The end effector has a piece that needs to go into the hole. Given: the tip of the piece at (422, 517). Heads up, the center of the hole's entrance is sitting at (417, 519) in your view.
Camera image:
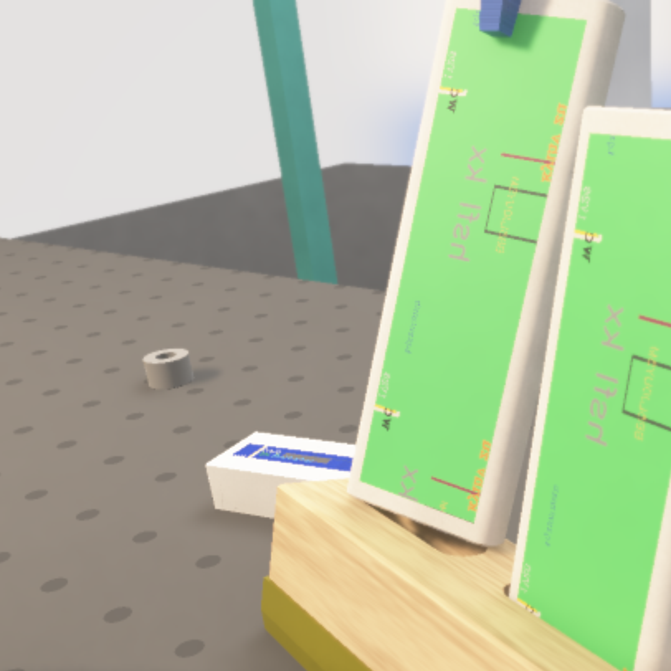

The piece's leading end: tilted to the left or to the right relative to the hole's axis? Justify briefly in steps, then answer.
Leading end at (422, 517)
50 mm back along its center line: (463, 329)
If it were straight, that would be at (446, 328)
The difference has a component of 16.9 px to the right
At about 4.02 px/mm, that's 16.9 / 4.02 = 4.2 mm
Its rear end leans asin(4.2 / 50) = 5° that way, so its leading end points to the left
Answer: Left
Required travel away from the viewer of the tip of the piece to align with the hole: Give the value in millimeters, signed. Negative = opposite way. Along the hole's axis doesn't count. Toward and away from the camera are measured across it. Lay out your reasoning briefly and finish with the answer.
Leading end at (422, 517), hole at (417, 519)
Gap along the axis ≈ 1.4 mm
Pushed straight in, it lands at (422, 522)
Its miss has a component of 3.0 px toward the viewer
Scale that way ≈ 1.35 px/mm
Offset = 3.0 / 1.35 = 2.2 mm
Answer: 2.2
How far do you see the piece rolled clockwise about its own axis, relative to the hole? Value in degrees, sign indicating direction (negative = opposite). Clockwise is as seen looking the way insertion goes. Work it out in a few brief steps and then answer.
Across its leading end, its midline runs from (354, 491) to (496, 546)
Matched to the hole, that would run from (377, 490) to (475, 548)
So it's rolled about 21° anticlockwise
Answer: -21
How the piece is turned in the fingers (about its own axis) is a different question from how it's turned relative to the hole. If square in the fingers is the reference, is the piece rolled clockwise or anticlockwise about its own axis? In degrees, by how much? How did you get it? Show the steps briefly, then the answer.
Across its leading end, its midline runs from (354, 491) to (496, 546)
Square in the fingers, that would run from (368, 490) to (483, 548)
So it's rolled about 14° anticlockwise
Answer: Anticlockwise, 14°
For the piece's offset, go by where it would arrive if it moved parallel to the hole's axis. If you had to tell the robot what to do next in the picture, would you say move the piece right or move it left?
I'd say move it left.
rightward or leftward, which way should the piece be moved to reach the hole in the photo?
leftward
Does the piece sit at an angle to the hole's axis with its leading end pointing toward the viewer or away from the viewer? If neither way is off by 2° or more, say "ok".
Toward
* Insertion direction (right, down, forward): [-0.15, 0.96, 0.24]
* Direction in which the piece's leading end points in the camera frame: [-0.22, 0.96, 0.15]
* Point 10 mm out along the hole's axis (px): (422, 483)
